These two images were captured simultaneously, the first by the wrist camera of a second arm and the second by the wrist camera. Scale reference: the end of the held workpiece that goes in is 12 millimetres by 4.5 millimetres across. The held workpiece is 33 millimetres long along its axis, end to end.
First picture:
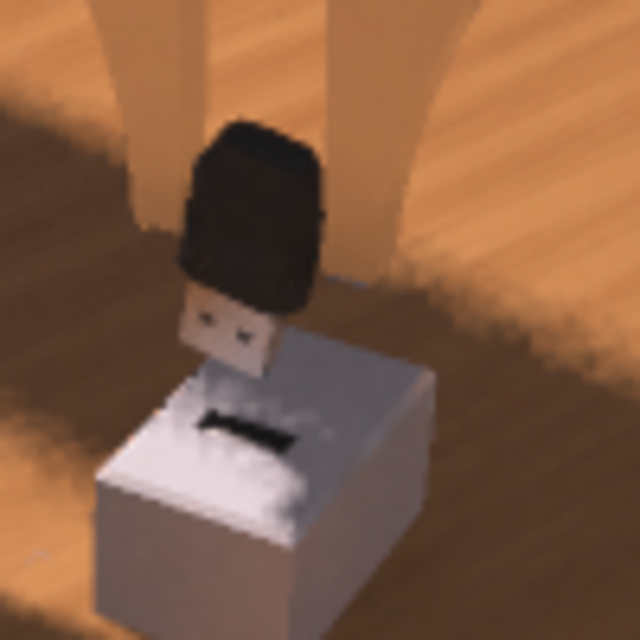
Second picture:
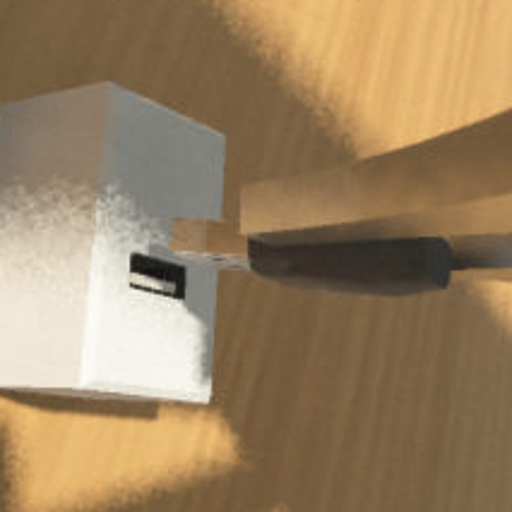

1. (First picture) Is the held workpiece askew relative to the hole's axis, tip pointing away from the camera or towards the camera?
Away

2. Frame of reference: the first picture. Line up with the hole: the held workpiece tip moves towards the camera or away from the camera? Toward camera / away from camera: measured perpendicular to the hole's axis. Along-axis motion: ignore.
Towards

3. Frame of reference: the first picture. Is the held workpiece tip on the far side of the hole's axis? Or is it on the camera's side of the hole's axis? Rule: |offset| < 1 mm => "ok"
Far side

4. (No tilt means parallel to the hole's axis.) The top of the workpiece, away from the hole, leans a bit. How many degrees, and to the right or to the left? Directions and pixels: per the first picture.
7° to the right

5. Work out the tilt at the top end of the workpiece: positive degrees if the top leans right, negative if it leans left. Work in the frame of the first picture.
+7°

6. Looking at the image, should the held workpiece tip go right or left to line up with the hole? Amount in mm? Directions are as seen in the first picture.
3 mm right

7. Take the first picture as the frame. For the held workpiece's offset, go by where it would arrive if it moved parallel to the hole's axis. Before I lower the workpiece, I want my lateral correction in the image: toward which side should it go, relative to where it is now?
The right.

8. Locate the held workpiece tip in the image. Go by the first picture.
(227, 350)

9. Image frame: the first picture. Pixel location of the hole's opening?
(245, 433)

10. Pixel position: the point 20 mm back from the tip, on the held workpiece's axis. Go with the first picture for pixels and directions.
(252, 231)

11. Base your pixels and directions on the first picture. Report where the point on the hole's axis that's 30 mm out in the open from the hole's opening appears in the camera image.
(256, 230)

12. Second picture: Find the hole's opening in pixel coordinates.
(158, 276)

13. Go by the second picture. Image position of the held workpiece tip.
(191, 243)

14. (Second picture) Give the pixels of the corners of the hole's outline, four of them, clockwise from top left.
(130, 251), (187, 266), (184, 301), (127, 287)

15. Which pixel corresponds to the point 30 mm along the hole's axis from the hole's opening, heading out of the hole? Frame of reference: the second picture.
(346, 265)

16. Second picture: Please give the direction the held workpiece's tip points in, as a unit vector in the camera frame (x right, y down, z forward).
[-0.88, -0.02, 0.47]

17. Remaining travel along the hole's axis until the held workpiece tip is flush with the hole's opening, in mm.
9 mm

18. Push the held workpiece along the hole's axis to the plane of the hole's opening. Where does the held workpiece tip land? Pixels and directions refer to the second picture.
(139, 248)

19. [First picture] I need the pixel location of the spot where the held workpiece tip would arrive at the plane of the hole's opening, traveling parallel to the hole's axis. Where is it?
(224, 409)

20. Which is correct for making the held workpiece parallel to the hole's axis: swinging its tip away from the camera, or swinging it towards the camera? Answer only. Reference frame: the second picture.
Away

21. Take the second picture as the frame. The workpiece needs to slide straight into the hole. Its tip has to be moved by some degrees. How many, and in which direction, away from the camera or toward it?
9 degrees, away from the camera.
